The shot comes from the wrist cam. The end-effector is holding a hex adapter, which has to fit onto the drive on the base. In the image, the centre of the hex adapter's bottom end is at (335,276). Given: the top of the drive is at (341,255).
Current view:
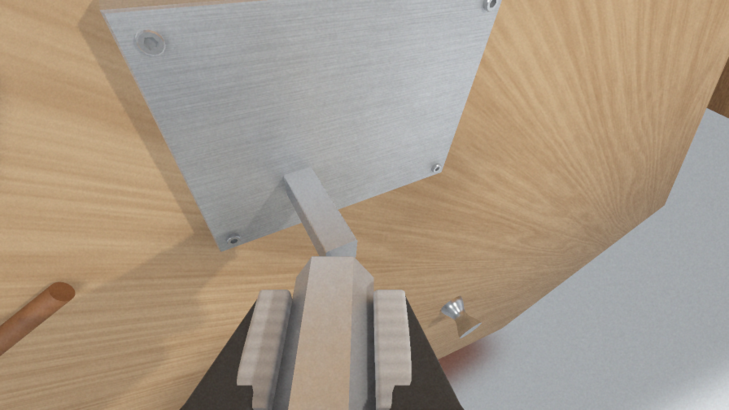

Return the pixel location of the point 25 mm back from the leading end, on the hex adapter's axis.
(326,380)
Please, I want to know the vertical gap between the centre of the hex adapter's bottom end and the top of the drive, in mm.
5.2 mm
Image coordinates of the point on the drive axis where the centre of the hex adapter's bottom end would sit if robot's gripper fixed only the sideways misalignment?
(350,270)
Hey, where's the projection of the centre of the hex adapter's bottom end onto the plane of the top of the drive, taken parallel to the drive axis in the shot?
(326,260)
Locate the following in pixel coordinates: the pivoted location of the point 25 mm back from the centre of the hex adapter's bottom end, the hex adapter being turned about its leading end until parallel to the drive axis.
(384,368)
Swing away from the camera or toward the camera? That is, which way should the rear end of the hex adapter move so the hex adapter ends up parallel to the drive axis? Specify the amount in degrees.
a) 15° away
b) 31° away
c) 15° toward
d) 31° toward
a
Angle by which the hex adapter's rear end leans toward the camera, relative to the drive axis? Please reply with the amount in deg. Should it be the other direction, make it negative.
15
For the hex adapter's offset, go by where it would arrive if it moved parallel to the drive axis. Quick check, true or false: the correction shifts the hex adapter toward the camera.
False
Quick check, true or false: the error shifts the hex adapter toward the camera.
True
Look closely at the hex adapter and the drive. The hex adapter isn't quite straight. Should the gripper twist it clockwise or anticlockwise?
clockwise
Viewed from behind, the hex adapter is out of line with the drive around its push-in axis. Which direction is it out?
Counterclockwise
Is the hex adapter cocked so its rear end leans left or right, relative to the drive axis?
Left
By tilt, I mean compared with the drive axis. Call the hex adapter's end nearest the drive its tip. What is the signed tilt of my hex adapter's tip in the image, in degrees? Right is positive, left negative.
26°
